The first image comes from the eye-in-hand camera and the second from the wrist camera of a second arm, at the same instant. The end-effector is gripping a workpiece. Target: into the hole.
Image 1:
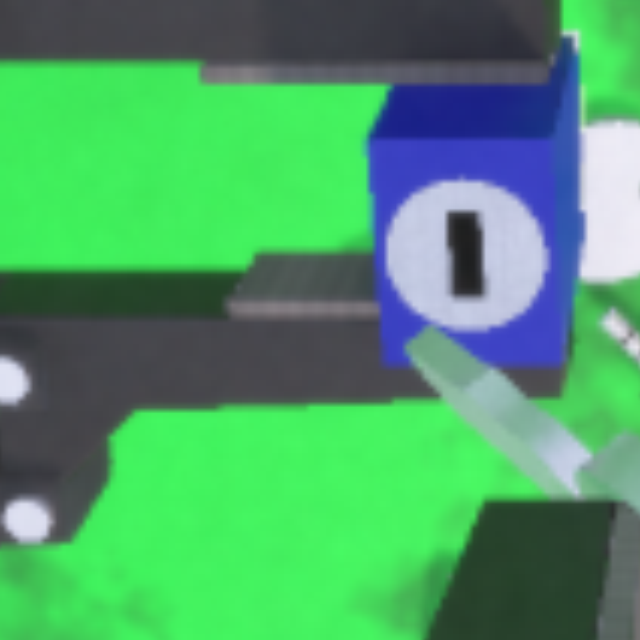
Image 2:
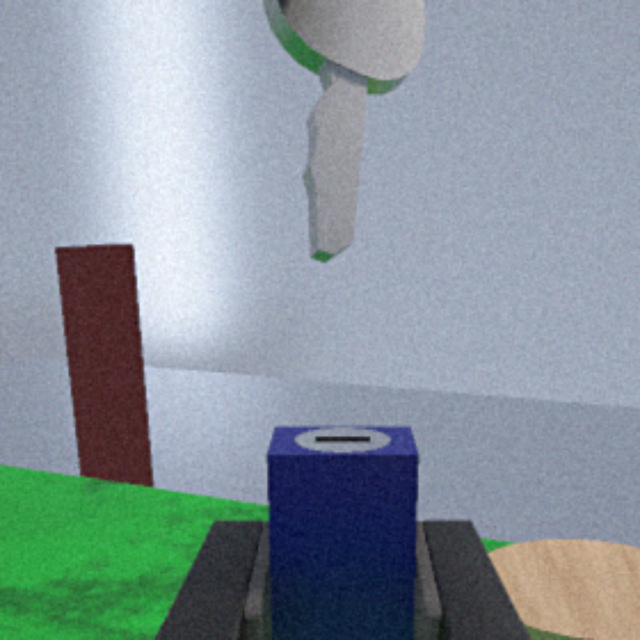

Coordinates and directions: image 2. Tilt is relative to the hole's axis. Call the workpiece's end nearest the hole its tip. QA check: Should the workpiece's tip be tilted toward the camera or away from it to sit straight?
The tip should be tilted 34° away from the camera.

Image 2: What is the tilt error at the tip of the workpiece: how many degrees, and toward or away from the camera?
34° toward the camera

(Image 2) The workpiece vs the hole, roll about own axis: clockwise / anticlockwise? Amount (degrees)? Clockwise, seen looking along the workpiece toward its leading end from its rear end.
Anticlockwise, 26°

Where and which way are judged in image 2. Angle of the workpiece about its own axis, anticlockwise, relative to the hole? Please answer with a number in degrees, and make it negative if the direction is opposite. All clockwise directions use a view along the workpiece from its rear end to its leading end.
26

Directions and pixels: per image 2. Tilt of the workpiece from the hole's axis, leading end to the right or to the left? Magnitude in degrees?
Left, 5°

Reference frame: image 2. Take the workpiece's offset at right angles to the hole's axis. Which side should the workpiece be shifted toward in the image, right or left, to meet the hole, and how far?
Right, 2.8 mm
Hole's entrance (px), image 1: [466, 255]
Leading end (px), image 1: [423, 345]
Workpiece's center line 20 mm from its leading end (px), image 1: [558, 463]
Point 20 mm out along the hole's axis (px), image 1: [437, 351]
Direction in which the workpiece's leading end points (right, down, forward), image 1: [-0.53, -0.45, 0.72]
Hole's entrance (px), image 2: [342, 439]
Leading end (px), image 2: [322, 256]
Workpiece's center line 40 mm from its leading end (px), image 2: [345, 14]
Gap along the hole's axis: 25.3 mm
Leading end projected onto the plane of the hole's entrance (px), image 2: [323, 439]
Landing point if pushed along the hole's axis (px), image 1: [462, 224]
